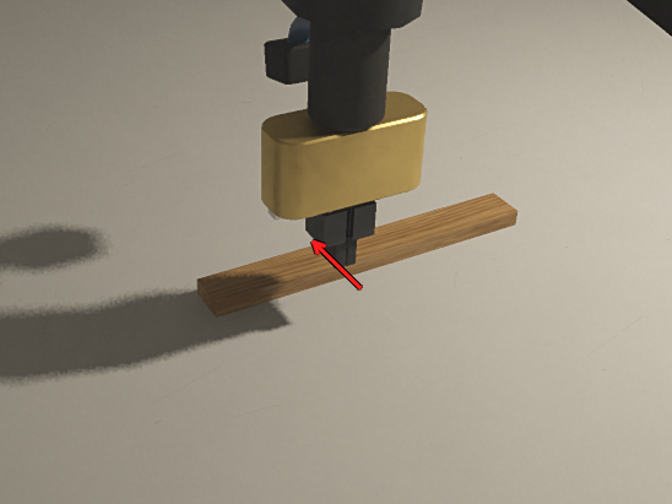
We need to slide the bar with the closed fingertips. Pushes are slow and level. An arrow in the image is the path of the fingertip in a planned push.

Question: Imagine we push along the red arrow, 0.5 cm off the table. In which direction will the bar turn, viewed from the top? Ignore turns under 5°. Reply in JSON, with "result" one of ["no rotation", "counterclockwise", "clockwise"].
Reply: {"result": "clockwise"}
